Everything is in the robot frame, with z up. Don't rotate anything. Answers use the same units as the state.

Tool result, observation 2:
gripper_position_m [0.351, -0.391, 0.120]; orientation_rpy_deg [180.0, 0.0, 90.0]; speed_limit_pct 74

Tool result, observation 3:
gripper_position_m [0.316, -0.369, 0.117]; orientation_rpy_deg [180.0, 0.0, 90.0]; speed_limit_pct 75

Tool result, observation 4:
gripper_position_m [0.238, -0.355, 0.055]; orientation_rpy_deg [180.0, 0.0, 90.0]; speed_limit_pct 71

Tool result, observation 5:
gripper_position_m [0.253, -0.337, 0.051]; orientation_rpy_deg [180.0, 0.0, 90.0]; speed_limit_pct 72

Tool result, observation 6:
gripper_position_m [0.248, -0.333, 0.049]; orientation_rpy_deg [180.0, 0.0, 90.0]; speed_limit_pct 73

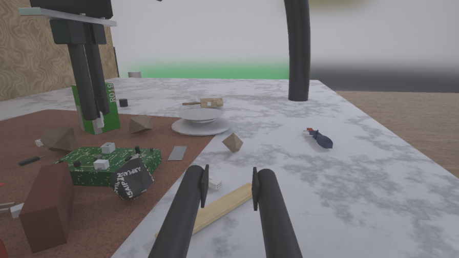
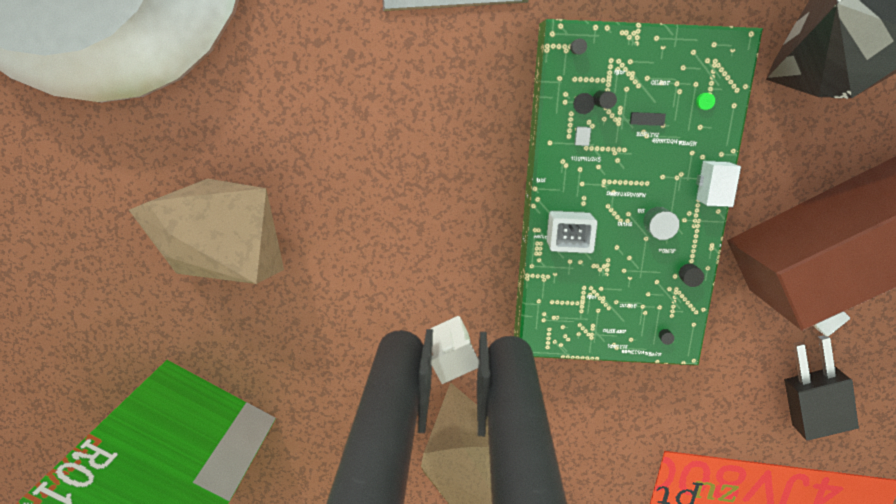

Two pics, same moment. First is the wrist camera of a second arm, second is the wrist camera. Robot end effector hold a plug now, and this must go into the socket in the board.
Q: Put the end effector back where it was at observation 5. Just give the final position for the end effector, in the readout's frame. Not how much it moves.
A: [0.253, -0.337, 0.051]

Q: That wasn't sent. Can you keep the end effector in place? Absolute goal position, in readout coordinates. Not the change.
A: [0.248, -0.333, 0.049]
